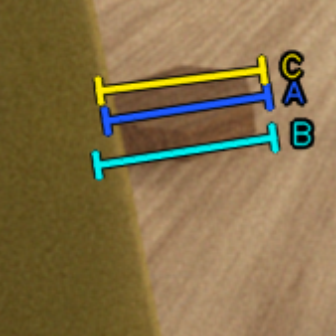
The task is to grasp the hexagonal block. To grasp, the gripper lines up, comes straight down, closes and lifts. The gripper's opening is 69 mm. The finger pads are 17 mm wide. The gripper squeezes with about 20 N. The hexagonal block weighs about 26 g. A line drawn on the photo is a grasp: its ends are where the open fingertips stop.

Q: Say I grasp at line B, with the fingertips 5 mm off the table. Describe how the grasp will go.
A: A finger catches its edge, and pushes it aside.
